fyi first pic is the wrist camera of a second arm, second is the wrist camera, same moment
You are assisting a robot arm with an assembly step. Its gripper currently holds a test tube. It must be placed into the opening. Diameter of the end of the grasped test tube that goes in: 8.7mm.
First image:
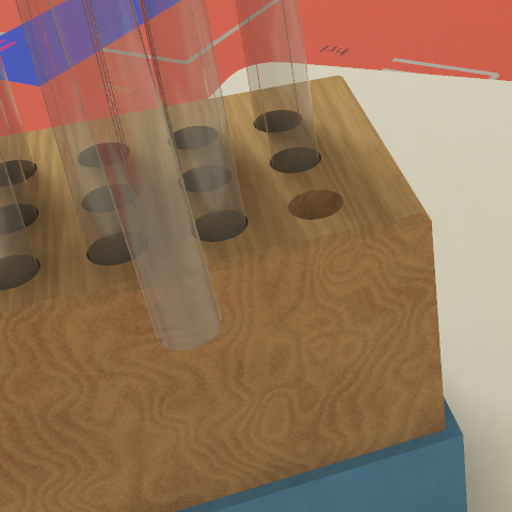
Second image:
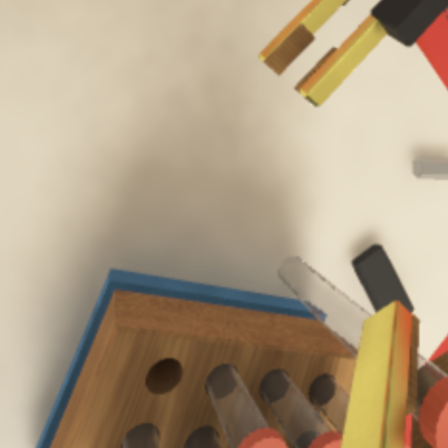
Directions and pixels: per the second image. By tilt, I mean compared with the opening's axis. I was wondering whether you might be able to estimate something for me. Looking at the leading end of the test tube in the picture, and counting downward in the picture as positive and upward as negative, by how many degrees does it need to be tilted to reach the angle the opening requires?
+5.9°
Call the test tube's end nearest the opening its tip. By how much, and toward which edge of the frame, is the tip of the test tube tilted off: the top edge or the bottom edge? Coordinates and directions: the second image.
5.9° toward the top edge
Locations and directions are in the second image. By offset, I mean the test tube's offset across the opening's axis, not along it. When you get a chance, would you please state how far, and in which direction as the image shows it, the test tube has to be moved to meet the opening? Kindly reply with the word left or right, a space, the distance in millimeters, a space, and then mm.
left 33.0 mm
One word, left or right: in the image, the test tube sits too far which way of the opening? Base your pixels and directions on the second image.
right
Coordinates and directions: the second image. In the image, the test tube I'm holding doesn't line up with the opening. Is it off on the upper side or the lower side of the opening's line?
upper
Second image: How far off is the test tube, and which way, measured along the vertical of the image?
26.8 mm toward the top
